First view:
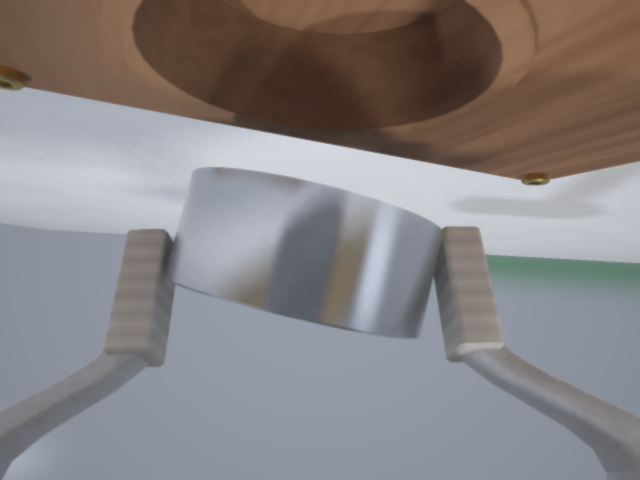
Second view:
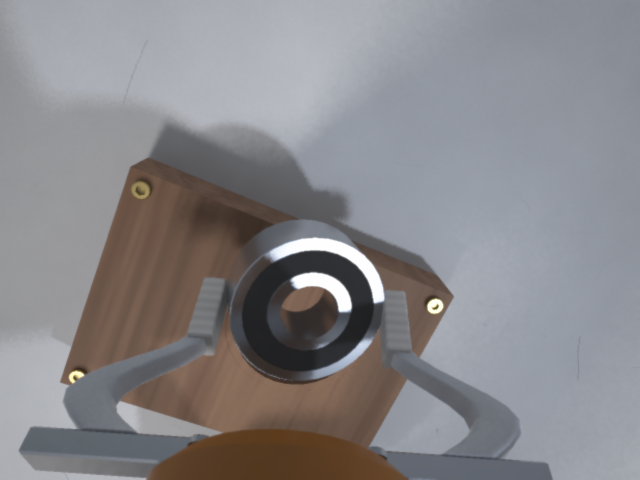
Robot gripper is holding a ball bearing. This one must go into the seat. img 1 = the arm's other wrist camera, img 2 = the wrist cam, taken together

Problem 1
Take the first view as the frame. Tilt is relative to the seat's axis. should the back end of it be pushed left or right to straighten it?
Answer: right

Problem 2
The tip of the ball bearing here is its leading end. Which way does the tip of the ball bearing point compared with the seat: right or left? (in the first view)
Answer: Right

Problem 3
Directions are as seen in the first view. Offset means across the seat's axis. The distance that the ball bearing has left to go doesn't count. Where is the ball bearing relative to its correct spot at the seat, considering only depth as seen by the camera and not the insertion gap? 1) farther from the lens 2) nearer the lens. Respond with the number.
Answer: 1

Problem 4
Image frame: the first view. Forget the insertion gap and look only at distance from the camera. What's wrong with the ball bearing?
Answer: Too far from the camera.

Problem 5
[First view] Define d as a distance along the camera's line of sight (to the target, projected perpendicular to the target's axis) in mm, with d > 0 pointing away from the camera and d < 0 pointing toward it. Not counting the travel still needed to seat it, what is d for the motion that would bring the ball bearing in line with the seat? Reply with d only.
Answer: -22.8

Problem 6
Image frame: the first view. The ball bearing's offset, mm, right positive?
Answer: 1.5 mm

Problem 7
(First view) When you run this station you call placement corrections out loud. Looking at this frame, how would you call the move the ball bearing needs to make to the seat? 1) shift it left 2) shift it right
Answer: 1
